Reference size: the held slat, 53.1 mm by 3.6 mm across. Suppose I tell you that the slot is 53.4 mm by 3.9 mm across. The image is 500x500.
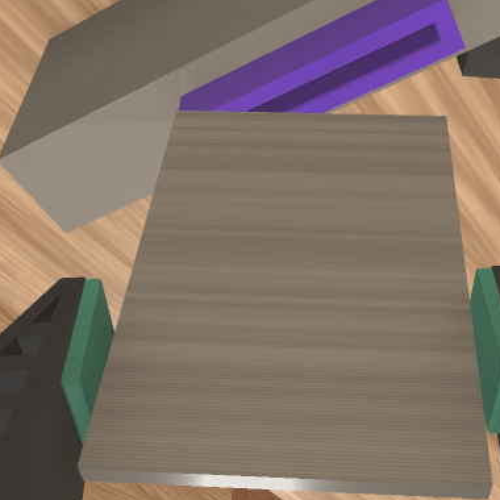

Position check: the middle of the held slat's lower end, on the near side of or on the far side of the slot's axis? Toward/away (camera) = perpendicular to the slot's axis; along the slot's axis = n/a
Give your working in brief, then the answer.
Leading end at (310, 120), slot at (315, 89)
Gap along the axis ≈ 10.4 mm
Pushed straight in, it lands at (308, 92)
Its miss has a component of 3.1 px to the far side
Scale that way ≈ 4.29 px/mm
Offset = 3.1 / 4.29 = 0.7 mm
Answer: Far side
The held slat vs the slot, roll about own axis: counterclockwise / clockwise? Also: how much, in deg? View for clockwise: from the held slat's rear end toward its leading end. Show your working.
Across its leading end, its midline runs from (177, 117) to (445, 122)
Matched to the slot, that would run from (197, 164) to (438, 69)
So it's rolled about 26° clockwise
Answer: Clockwise, 26°
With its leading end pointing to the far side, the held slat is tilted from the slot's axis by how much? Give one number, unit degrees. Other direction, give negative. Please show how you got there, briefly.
If it were straight, the held slat would be seen about 32° from end-on
It's seen about 35° from end-on
Its rear end leans 35 - 32 = 3° to the far side, so its leading end points to the near side
Answer: -3
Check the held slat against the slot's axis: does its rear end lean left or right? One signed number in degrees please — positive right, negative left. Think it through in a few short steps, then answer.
Leading end at (310, 120)
50 mm back along its center line: (295, 309)
If it were straight, that would be at (323, 297)
The difference has a component of 28.4 px left
At about 6.51 px/mm, that's 28.4 / 6.51 = 4.4 mm
Its rear end leans asin(4.4 / 50) = 5° that way, so its leading end points right
Answer: -5
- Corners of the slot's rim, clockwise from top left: (200, 133), (434, 23), (440, 40), (210, 147)
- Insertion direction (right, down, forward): [-0.02, -0.69, 0.72]
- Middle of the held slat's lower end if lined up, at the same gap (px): (318, 116)
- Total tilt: 6°
